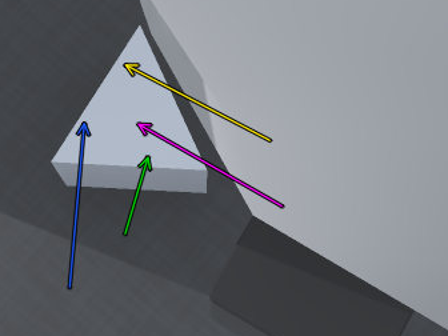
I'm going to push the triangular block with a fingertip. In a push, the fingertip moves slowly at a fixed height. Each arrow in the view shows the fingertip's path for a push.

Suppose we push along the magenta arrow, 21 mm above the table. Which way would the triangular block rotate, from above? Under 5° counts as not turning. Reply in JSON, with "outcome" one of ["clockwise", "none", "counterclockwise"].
{"outcome": "clockwise"}
